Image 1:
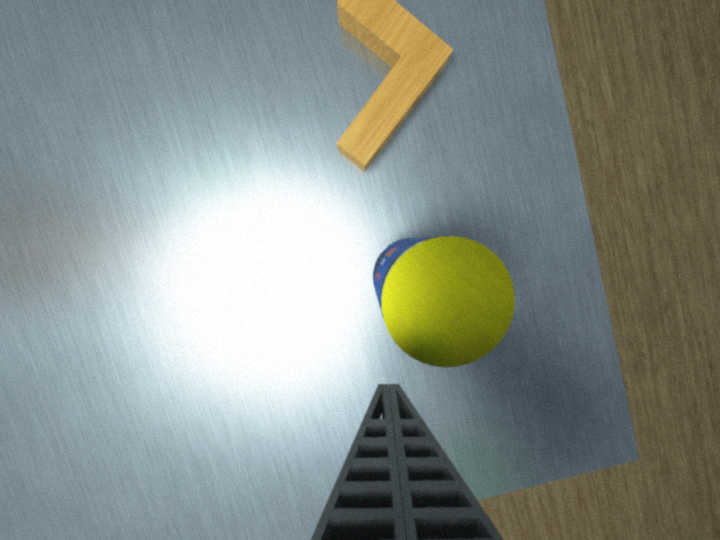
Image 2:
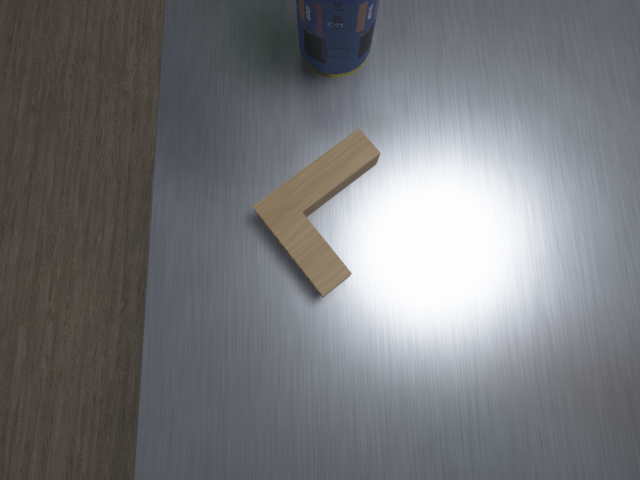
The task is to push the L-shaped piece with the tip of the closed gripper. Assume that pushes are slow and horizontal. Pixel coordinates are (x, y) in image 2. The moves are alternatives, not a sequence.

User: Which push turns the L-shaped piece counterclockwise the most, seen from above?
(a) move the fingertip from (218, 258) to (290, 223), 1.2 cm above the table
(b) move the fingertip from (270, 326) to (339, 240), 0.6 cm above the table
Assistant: (b)

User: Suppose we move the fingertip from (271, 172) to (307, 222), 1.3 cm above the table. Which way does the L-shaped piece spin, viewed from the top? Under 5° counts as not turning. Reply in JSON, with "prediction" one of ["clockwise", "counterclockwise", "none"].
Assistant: {"prediction": "counterclockwise"}

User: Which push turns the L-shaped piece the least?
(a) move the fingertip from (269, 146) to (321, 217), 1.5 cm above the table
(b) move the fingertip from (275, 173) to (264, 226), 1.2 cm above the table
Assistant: (a)

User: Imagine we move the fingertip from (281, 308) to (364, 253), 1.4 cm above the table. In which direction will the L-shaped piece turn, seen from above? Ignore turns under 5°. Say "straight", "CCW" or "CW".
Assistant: CCW

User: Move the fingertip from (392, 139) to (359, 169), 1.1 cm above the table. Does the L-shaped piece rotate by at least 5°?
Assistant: No

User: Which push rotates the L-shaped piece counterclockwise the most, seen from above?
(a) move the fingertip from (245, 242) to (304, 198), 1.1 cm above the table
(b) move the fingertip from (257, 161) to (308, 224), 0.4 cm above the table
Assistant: (b)
